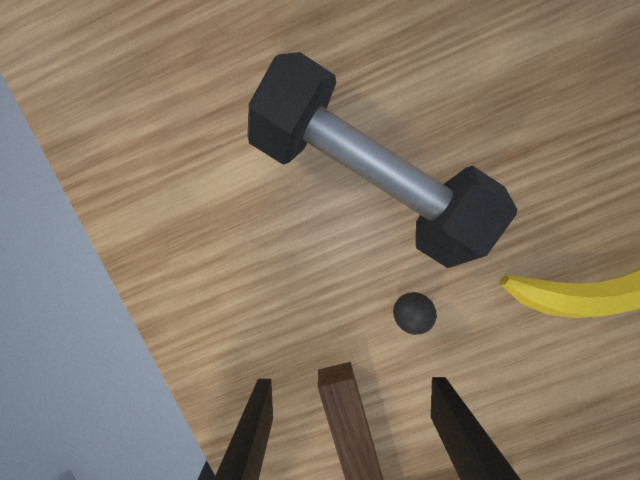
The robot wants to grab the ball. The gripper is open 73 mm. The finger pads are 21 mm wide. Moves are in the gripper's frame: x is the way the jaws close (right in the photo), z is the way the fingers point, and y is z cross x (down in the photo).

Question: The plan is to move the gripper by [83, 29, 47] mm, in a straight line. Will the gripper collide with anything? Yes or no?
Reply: No

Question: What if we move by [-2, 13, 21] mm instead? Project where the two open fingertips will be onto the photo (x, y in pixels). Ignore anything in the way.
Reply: [277, 395] and [413, 394]

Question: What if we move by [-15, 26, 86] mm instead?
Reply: [274, 354] and [370, 353]
